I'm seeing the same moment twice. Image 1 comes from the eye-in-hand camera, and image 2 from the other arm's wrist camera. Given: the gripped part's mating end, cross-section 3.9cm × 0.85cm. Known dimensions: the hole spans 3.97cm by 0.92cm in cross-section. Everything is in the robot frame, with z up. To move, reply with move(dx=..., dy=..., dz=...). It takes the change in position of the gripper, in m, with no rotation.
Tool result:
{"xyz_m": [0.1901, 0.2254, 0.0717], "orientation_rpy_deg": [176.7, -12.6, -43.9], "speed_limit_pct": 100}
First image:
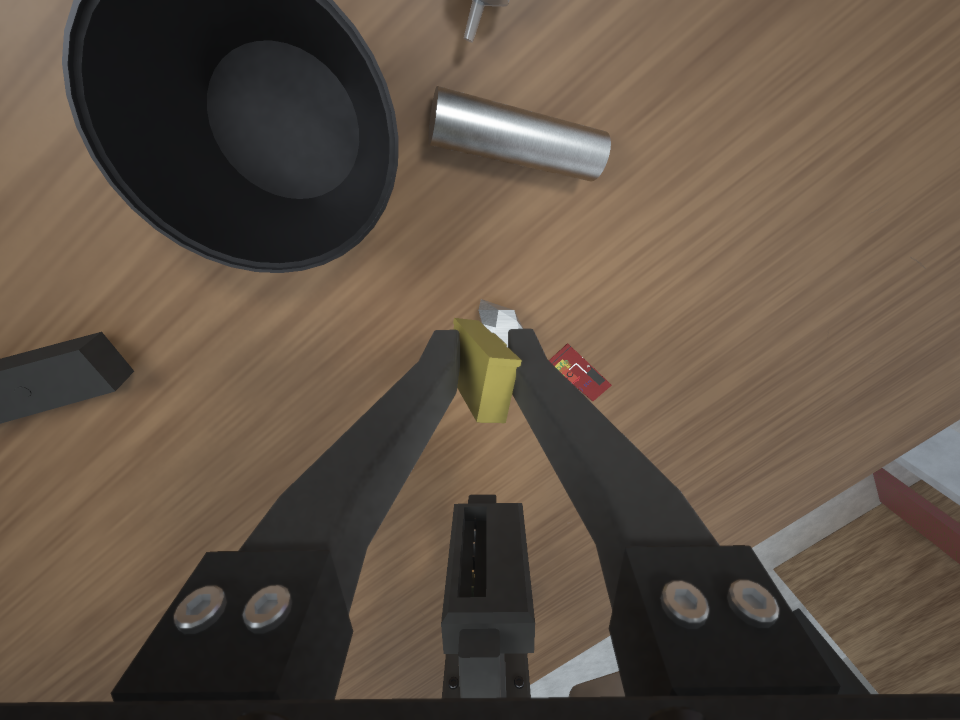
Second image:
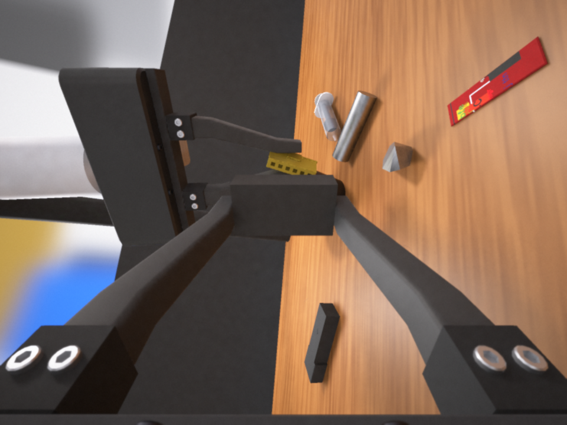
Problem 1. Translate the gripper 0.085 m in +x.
move(dx=0.0850, dy=0.0000, dz=0.0000)
